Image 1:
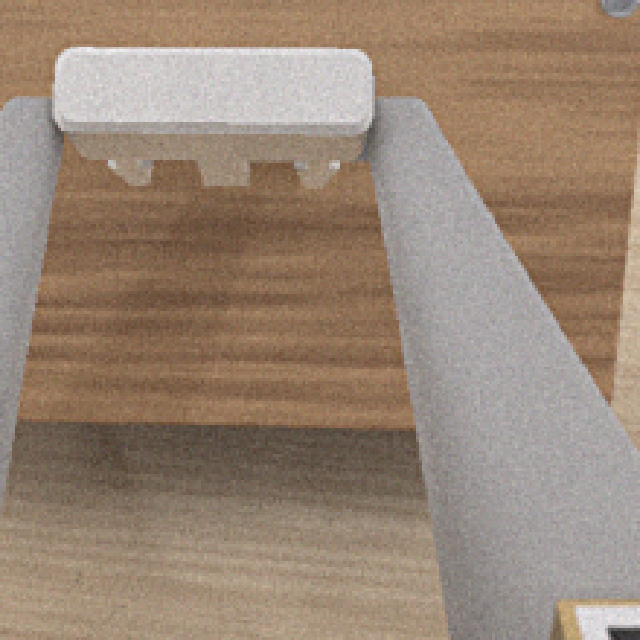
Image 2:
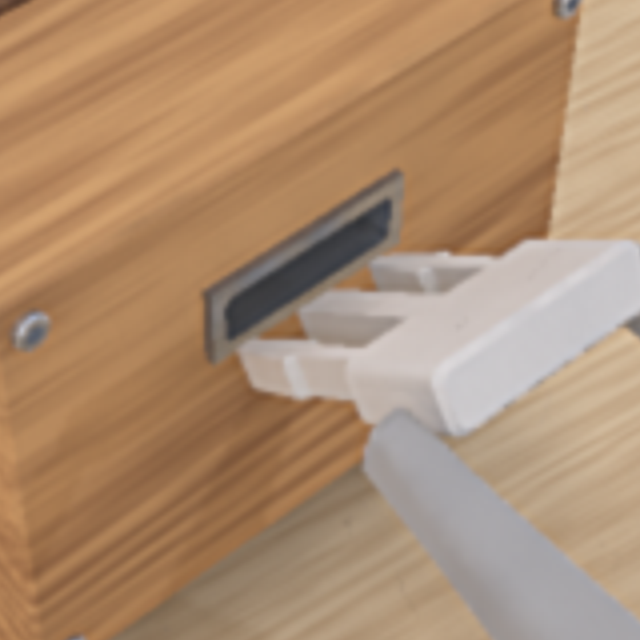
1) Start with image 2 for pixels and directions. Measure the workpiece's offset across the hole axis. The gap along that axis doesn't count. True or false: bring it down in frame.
False
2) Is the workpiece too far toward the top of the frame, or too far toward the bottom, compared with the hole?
Too far toward the bottom
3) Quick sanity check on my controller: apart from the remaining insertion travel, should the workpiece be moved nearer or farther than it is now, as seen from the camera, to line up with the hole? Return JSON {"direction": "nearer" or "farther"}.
{"direction": "nearer"}
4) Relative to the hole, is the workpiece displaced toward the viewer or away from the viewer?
Away from the viewer
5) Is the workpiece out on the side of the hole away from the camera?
Yes
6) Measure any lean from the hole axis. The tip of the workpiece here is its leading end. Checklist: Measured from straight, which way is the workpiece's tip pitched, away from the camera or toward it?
The tip is pitched 26° away from the camera.
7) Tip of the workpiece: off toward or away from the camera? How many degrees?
Away, 26°
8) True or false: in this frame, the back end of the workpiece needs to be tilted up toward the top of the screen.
False
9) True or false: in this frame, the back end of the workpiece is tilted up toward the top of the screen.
True
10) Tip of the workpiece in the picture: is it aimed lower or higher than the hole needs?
lower
